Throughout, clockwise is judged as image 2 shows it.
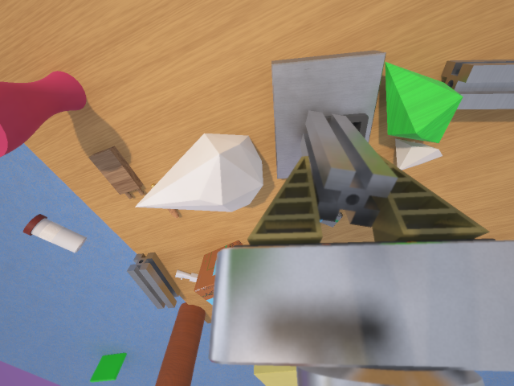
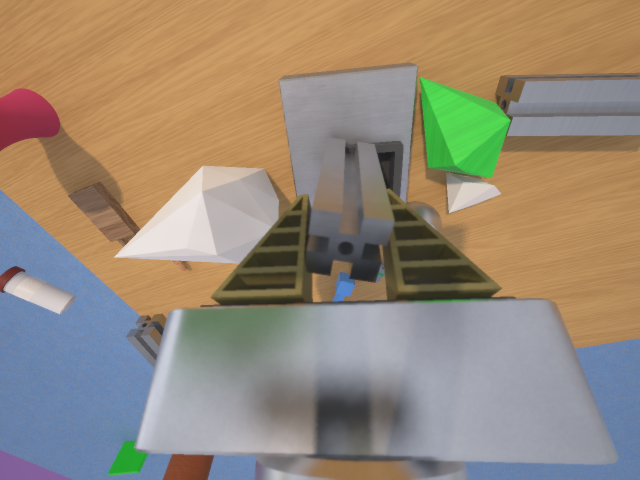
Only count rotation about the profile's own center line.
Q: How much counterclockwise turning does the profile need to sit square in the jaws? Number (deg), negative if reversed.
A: 12
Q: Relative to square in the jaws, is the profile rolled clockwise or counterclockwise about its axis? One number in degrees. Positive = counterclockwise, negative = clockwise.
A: -12
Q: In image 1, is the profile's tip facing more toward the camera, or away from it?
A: away
